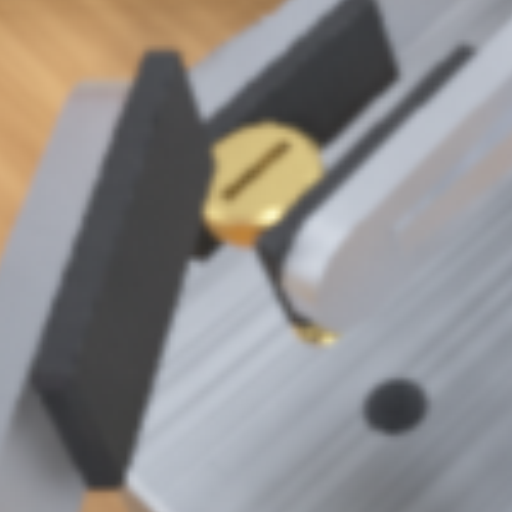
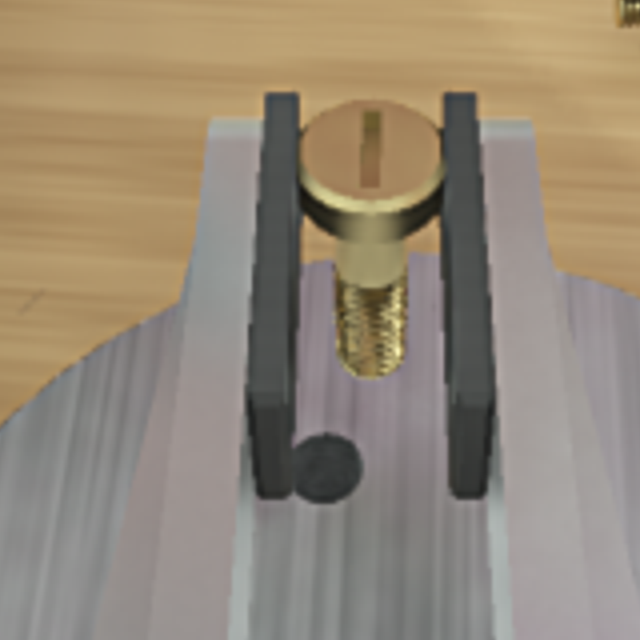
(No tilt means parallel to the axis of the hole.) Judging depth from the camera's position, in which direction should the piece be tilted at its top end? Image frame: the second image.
Toward the camera's position
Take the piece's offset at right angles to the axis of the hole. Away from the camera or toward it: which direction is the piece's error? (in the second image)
Away from the camera.
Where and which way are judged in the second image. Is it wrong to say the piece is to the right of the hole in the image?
No
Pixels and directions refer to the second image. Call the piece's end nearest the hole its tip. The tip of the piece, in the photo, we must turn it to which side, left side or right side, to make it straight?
right
